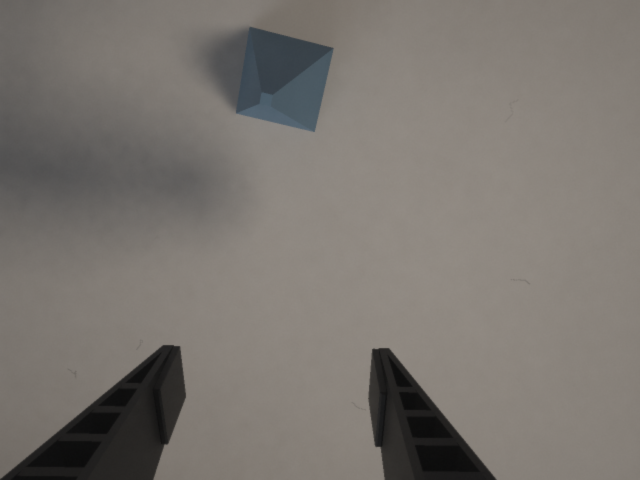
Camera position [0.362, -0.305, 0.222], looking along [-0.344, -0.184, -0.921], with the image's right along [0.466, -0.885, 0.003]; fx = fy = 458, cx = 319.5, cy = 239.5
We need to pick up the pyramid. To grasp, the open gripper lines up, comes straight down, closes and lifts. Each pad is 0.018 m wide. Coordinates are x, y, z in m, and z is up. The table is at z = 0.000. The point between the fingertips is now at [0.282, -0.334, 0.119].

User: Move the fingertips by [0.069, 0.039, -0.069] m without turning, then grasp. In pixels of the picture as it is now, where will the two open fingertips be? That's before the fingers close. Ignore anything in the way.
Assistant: [204, 59] and [352, 62]

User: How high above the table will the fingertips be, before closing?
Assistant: 0.050 m

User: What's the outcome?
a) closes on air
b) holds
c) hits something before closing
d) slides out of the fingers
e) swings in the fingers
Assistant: b

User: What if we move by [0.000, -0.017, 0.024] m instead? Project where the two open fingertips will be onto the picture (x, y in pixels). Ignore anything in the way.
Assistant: [223, 463] and [441, 466]

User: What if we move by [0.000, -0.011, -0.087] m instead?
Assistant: [258, 256] and [371, 257]

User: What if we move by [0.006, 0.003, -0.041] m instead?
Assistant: [213, 281] and [359, 283]

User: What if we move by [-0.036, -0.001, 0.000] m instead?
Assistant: [143, 456] and [313, 458]
